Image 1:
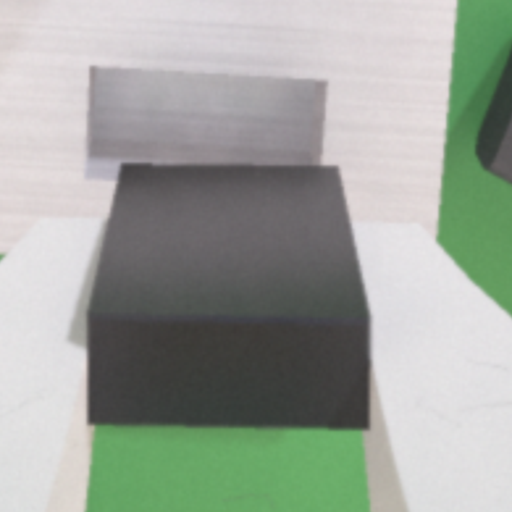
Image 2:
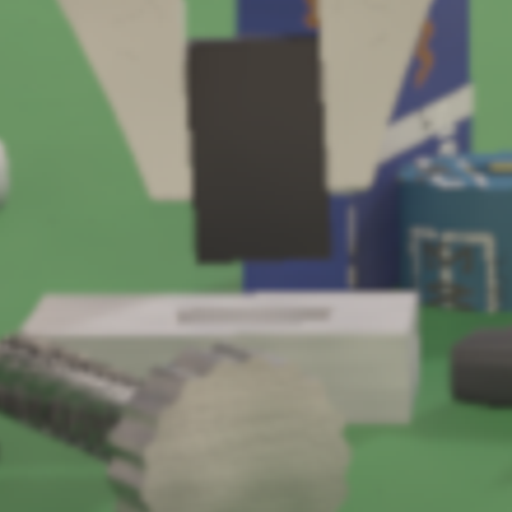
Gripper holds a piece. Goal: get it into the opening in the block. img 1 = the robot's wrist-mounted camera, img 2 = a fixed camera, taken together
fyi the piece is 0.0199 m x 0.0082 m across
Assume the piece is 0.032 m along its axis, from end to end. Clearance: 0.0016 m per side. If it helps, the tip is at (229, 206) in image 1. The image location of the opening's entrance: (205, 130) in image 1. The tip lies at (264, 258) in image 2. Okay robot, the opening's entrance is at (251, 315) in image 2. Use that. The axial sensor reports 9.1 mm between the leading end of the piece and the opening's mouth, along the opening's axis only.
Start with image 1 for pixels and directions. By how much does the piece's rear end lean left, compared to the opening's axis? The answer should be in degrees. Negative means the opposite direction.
1
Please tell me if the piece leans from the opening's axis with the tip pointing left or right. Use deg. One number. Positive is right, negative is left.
1
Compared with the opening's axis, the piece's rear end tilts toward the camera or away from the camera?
Toward
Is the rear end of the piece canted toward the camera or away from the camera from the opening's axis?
Toward
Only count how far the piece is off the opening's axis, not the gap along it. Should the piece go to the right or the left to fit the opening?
It should go to the left.
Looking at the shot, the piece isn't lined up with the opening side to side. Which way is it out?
Right
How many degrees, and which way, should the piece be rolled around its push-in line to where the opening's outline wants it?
3° clockwise.
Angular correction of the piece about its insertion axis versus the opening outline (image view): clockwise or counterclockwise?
clockwise
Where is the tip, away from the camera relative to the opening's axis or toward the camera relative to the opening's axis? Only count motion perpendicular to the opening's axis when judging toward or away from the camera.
Away
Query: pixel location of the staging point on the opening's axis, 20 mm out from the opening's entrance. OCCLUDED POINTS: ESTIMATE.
(206, 210)
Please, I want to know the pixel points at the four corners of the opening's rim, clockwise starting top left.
(89, 65), (327, 80), (319, 193), (83, 179)
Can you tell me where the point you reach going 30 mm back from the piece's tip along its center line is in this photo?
(228, 359)
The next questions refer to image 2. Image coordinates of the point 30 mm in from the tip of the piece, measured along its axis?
(253, 53)
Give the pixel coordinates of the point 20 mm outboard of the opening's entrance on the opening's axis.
(248, 180)
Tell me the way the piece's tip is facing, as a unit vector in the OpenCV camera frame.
[0.05, 1.00, 0.07]
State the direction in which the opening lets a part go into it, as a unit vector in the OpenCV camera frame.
[0.03, 1.00, 0.09]
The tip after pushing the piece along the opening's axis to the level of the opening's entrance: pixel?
(266, 320)
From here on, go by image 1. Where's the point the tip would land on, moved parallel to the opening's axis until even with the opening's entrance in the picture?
(227, 170)
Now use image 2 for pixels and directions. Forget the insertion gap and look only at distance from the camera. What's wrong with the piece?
Too close to the camera.
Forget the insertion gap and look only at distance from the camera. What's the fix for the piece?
Move it away from the camera.
